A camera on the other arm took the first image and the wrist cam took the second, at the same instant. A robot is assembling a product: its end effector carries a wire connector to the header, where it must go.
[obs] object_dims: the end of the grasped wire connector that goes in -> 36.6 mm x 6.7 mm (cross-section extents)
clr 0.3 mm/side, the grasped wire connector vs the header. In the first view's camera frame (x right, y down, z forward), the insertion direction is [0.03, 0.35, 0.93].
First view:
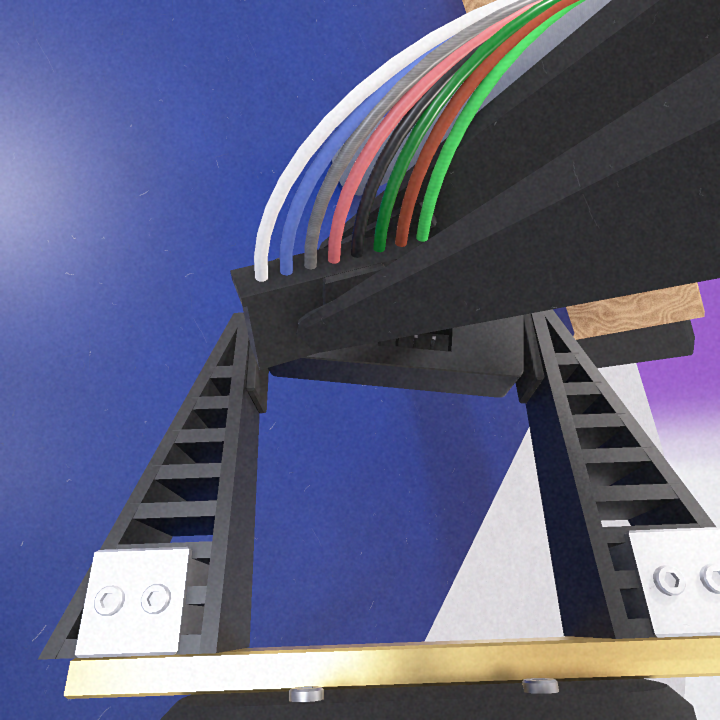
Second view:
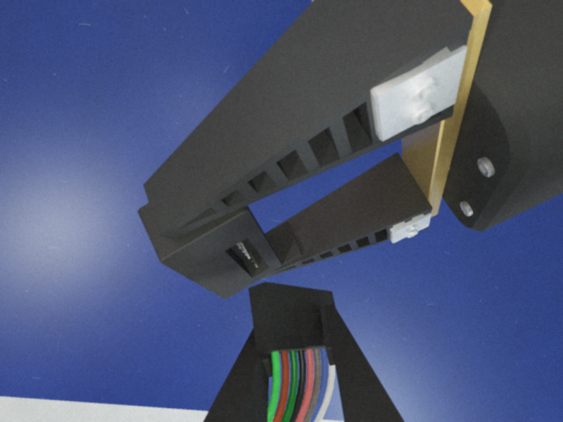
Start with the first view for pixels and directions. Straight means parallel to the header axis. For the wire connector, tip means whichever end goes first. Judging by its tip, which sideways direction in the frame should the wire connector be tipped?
Right

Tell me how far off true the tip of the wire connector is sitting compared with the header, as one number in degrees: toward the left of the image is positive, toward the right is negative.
5°

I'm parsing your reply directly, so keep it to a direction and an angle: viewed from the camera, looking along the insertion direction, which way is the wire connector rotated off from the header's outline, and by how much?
counterclockwise 29°

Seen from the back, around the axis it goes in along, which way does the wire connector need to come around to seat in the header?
Clockwise

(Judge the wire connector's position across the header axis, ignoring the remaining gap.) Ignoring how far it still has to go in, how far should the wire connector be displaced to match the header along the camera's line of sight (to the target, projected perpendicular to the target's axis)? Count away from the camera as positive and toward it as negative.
+6.6 mm

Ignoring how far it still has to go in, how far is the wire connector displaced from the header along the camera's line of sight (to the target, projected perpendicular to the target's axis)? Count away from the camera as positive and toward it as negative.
-6.6 mm

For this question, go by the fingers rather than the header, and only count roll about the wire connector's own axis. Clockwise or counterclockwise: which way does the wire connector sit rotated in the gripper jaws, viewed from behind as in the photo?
Counterclockwise

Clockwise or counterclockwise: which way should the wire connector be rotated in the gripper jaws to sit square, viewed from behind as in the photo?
Clockwise

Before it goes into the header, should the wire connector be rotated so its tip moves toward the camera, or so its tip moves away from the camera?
It should be rotated so its tip moves away from the camera.

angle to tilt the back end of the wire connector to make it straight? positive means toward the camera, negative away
+19°
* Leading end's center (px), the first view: (345, 332)
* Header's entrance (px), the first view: (370, 329)
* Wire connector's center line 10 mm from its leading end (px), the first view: (345, 295)
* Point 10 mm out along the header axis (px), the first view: (369, 310)
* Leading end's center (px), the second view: (294, 289)
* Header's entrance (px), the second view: (250, 260)
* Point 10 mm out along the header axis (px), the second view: (264, 286)
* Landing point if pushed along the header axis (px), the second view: (272, 252)
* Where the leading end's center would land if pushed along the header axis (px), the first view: (349, 358)
